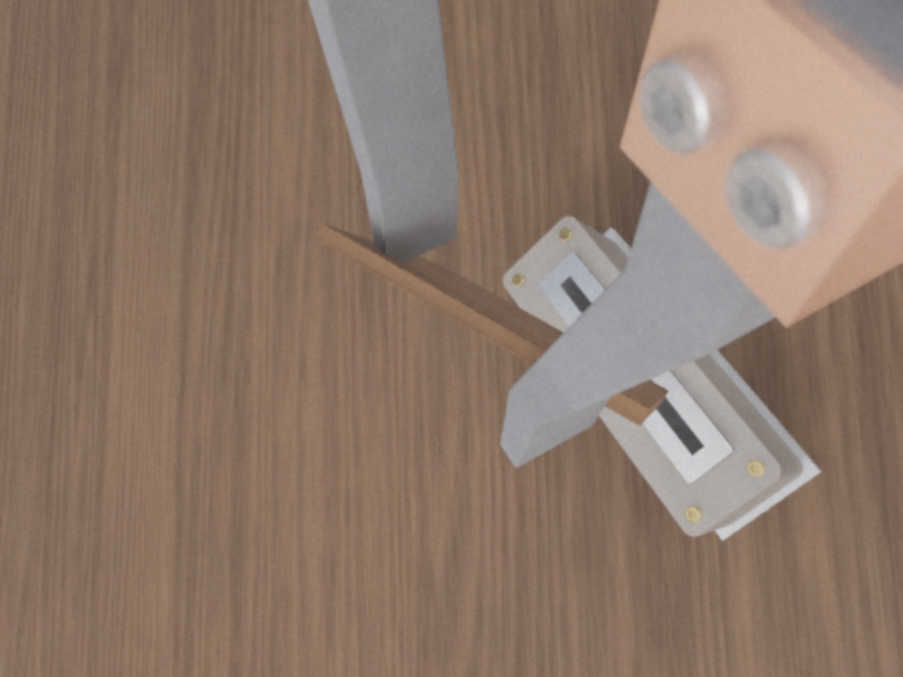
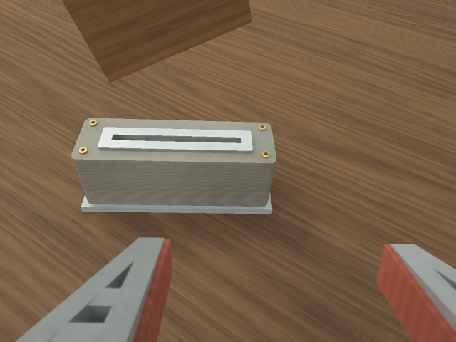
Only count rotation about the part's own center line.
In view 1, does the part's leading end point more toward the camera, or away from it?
Away

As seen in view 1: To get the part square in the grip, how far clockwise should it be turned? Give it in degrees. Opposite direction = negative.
22

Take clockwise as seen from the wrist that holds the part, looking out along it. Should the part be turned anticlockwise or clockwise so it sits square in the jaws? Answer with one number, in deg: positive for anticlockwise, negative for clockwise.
-22

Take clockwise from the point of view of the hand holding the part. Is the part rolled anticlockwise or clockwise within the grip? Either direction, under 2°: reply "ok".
Anticlockwise
